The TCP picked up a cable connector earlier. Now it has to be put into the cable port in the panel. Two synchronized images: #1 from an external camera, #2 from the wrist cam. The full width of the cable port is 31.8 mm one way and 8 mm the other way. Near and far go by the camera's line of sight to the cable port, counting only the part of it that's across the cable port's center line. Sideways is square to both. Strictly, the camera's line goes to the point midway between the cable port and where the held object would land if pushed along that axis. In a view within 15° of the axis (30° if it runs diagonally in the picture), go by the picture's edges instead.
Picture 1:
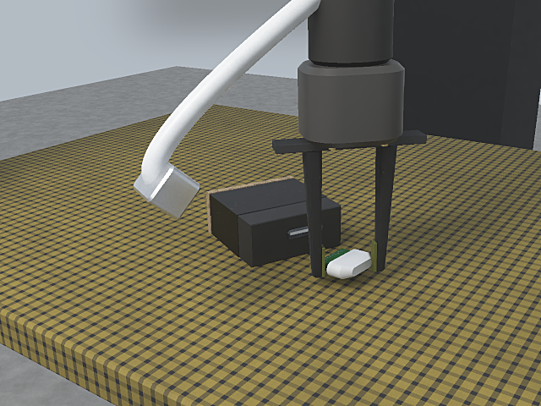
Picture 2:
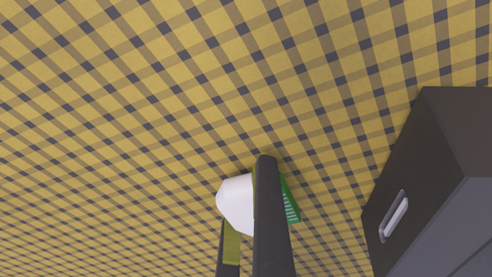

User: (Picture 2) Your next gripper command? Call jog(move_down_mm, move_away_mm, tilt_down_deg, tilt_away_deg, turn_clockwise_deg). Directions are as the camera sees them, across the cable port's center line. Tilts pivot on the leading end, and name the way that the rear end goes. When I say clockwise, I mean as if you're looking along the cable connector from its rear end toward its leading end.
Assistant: jog(6.8, -4.5, -13, -16, 0)
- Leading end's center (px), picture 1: (331, 258)
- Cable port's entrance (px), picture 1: (305, 231)
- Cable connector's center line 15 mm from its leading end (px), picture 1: (347, 263)
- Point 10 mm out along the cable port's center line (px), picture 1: (311, 235)
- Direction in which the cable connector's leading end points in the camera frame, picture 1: [-0.74, -0.17, 0.65]
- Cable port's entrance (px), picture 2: (392, 218)
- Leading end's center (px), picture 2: (291, 198)
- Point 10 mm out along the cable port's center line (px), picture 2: (365, 217)
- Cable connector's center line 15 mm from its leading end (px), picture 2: (255, 206)
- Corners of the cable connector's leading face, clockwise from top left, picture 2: (279, 168), (299, 209), (302, 225), (281, 184)
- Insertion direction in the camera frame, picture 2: [1.00, 0.01, -0.02]
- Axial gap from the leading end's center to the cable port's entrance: 37.1 mm
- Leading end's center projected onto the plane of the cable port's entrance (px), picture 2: (386, 200)
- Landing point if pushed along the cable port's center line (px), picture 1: (305, 240)
